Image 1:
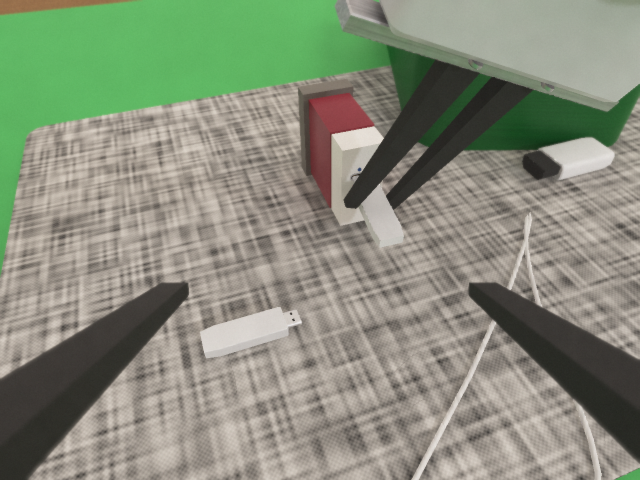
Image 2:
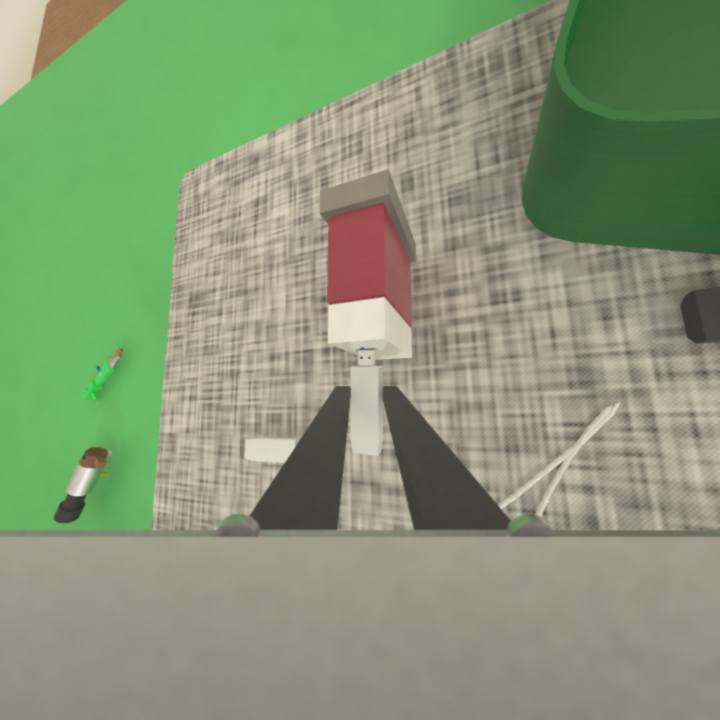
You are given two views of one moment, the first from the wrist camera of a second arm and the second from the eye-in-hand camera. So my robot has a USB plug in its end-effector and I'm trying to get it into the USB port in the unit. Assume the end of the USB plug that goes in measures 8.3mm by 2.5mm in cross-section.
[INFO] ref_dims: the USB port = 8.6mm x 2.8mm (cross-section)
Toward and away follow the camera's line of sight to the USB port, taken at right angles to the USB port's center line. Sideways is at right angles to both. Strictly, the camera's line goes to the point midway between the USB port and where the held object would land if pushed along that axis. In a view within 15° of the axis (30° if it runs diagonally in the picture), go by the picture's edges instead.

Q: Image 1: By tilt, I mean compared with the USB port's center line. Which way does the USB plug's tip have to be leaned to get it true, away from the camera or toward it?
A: Away

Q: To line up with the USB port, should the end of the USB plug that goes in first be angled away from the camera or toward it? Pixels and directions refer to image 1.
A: away

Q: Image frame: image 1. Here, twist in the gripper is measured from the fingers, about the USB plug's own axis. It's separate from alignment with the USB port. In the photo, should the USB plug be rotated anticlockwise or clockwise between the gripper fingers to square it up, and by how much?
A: It should be rotated 23° clockwise between the fingers.

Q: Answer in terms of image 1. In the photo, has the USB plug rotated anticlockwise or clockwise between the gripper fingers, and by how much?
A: It has rotated 23° anticlockwise between the fingers.

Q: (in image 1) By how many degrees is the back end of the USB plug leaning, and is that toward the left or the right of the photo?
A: 5°, toward the left.
